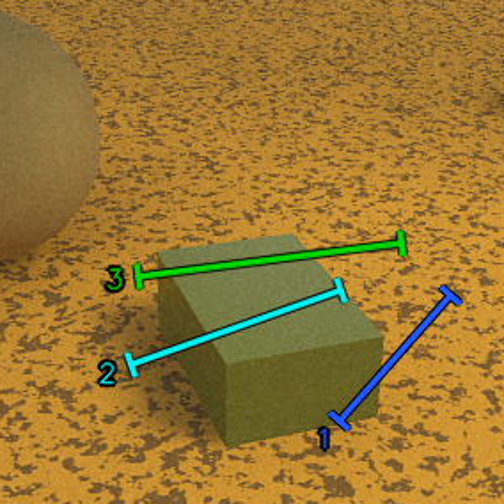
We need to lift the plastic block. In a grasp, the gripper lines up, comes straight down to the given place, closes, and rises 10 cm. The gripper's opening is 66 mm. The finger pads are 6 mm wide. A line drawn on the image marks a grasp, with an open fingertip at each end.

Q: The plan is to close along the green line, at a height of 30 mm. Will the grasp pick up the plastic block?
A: No.
